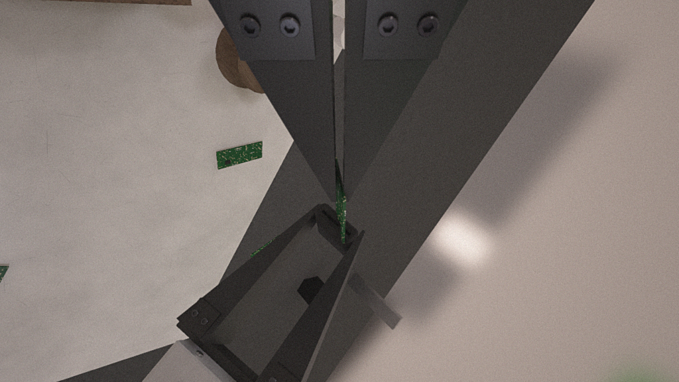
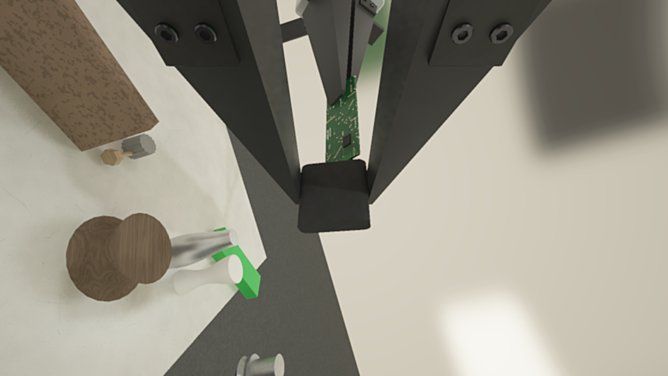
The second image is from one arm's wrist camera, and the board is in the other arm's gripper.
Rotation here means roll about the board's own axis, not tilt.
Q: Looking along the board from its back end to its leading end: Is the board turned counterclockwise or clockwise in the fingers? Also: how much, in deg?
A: Counterclockwise, 9.9°
